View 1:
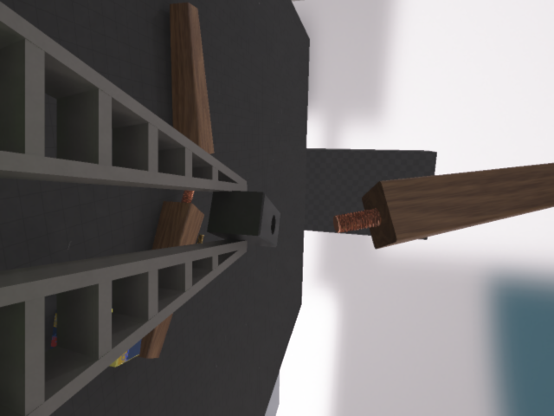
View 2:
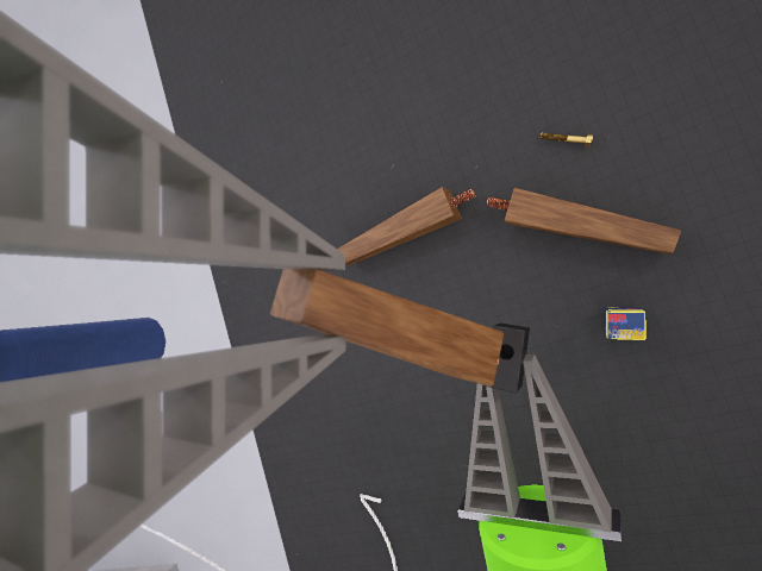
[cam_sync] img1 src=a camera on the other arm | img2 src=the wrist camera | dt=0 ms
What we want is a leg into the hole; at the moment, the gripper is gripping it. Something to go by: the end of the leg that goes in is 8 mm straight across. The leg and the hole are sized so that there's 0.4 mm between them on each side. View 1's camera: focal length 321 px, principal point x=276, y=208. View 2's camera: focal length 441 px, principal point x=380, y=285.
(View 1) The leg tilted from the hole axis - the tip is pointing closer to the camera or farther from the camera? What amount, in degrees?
closer, 17°

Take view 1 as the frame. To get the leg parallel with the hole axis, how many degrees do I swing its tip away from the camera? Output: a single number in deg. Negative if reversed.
17

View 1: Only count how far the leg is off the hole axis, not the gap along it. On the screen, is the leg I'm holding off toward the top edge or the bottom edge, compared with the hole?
top

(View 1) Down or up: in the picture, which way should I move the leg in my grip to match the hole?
down

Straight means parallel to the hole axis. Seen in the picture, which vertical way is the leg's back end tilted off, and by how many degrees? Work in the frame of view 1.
Up, 14°
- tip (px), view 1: x=335, y=224
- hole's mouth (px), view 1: x=273, y=224
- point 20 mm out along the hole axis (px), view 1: x=318, y=228
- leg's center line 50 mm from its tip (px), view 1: x=444, y=205
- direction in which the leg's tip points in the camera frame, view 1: [-0.98, 0.16, -0.10]
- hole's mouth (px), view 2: x=505, y=352
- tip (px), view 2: x=491, y=360
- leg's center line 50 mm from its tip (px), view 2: x=438, y=341
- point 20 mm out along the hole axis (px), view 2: x=498, y=357
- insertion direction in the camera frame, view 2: [0.44, 0.00, 0.90]
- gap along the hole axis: 27.4 mm
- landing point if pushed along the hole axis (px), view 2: x=502, y=352
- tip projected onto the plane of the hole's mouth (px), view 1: x=273, y=220
